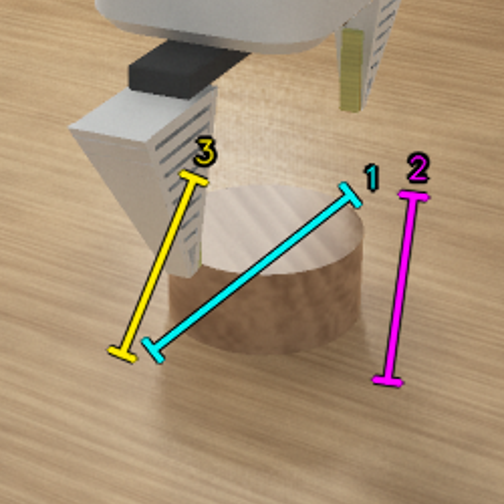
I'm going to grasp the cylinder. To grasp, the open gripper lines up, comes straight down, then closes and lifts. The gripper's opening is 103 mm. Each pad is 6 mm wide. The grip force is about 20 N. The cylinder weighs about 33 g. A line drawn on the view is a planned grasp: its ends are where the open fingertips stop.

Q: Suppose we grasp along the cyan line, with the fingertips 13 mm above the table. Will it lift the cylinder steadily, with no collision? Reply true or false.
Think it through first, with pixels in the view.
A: Open fingertips: (152, 350) and (350, 195)
Way in: clear.
The fingers overlap it by 11 mm from their tips.
Width at the pads: 53 mm
Once gripped, the pads press on it head-on.
Weight: about 33 g
Center of mass: (264, 265), 0 mm horizontally from the middle of where it's gripped
The pads can hold that.
Answer: true
